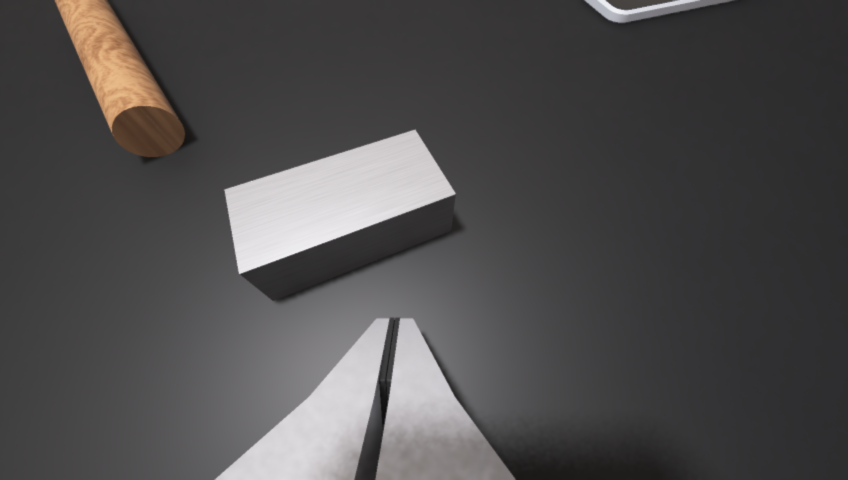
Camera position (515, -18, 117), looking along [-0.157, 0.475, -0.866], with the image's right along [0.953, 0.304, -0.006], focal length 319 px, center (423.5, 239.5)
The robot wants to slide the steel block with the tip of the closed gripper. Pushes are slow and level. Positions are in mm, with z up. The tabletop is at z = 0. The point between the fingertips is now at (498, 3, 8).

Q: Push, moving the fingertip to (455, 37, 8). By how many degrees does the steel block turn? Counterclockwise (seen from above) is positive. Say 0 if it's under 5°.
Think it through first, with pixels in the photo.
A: The push goes from (395, 337) to (326, 223).
In the photo, it goes mostly up.
The center of mass is at (346, 211). Projected to the push's height, it's at (349, 218).
The push's line passes left of the center of mass.
Pushing up, left of the center of mass, turns it clockwise.
Answer: -31
